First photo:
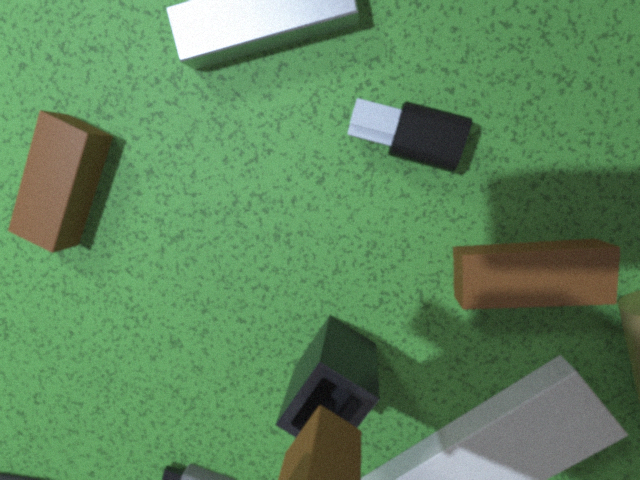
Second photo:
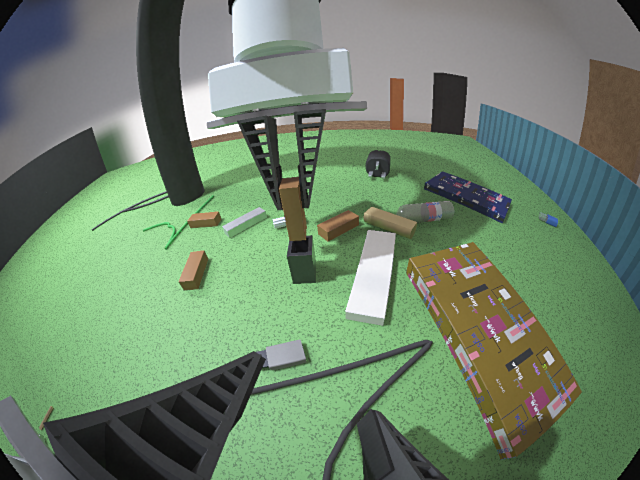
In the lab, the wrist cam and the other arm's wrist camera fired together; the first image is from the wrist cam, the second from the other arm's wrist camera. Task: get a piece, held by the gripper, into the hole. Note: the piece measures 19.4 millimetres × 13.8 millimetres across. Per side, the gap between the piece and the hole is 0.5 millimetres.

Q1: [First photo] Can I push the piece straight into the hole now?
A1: Yes. It's lined up and straight, so slide it straight in.
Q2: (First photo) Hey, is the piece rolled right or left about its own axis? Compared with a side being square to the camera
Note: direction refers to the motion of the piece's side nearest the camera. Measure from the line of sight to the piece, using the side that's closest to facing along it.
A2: right
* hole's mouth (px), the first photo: x=325, y=413
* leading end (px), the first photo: x=322, y=442
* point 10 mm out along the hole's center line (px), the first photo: x=322, y=436
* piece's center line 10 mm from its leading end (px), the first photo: x=318, y=471
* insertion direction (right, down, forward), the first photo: [0.11, -0.20, 0.97]
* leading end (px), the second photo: x=298, y=233
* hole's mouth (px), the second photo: x=300, y=244
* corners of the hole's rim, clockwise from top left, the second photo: x=292, y=238, x=308, y=237, x=307, y=252, x=290, y=253
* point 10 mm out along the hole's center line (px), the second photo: x=298, y=236
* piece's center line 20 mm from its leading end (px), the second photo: x=295, y=213
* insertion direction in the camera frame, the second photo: [0.08, 0.78, 0.62]
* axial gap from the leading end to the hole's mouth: 12.7 mm
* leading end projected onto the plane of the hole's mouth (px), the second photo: x=300, y=244
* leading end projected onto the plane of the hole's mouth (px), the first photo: x=327, y=413
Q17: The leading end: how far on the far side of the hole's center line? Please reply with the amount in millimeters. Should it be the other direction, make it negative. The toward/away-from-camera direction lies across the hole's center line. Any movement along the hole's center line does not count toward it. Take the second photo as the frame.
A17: 0.2
